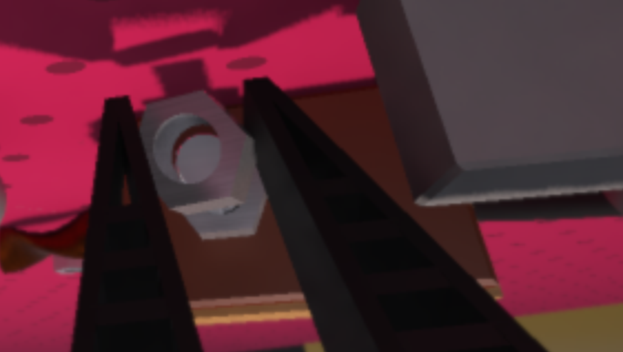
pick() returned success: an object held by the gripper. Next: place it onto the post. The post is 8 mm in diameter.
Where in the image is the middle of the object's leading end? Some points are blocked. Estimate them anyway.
(203, 157)
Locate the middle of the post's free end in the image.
(205, 162)
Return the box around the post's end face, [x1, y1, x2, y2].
[175, 133, 236, 192]
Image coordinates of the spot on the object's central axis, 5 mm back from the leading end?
(191, 150)
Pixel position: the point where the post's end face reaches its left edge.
(175, 164)
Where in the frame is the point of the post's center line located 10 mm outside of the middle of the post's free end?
(197, 145)
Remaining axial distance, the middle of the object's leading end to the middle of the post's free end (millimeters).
Hard to tell when looking along the axis: about 0 to 8 mm. A look from the side would help.
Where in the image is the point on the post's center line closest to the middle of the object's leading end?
(203, 157)
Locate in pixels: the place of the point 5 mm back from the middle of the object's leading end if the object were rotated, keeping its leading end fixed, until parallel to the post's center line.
(199, 148)
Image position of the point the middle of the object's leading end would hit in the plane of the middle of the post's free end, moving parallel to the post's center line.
(205, 162)
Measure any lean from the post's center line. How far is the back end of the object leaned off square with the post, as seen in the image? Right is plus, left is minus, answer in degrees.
-12.1°
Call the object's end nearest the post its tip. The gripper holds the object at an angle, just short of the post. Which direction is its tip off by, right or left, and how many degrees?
Right, 12.1 degrees
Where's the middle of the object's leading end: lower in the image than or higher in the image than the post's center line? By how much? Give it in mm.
0.0 mm
